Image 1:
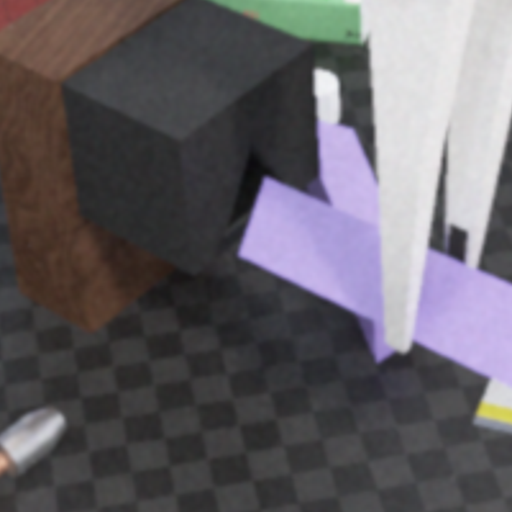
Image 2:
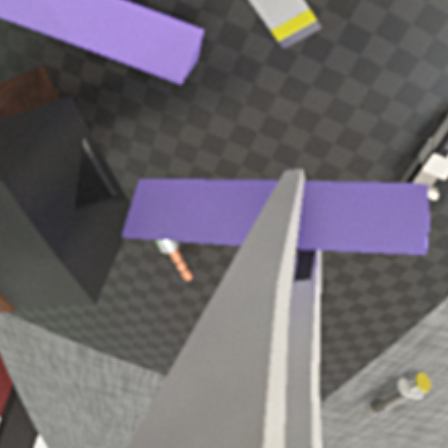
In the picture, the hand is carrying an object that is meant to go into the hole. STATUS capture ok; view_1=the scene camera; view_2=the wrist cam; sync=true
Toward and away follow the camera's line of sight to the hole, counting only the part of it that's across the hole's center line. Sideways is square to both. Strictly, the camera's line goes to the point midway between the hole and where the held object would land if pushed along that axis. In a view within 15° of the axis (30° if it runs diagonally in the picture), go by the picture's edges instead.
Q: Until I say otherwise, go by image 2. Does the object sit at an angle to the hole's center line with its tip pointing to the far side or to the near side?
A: Far side

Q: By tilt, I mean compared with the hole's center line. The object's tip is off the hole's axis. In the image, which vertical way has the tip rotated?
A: Up

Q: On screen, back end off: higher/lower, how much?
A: Lower, 8°

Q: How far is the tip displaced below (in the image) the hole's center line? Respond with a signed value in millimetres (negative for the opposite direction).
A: 15

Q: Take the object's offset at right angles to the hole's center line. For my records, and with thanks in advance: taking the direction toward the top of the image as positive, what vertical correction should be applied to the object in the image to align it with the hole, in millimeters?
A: +15 mm

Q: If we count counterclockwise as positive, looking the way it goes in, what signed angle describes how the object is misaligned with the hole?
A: -9°

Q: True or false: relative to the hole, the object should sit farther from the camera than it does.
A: False
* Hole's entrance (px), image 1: (255, 189)
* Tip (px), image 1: (267, 219)
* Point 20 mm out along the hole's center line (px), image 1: (305, 214)
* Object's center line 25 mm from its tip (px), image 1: (328, 247)
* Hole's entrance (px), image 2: (92, 182)
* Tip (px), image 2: (139, 215)
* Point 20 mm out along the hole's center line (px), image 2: (133, 174)
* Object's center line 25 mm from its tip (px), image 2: (196, 218)
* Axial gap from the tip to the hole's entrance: 18 mm
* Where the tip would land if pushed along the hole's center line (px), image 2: (103, 220)
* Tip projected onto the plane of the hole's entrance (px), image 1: (222, 197)

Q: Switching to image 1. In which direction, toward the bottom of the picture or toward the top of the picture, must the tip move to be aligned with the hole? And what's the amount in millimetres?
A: Up, 6 mm

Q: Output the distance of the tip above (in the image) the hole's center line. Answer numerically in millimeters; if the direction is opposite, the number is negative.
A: -6

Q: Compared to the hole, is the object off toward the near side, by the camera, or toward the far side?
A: Toward the near side, 14 mm.
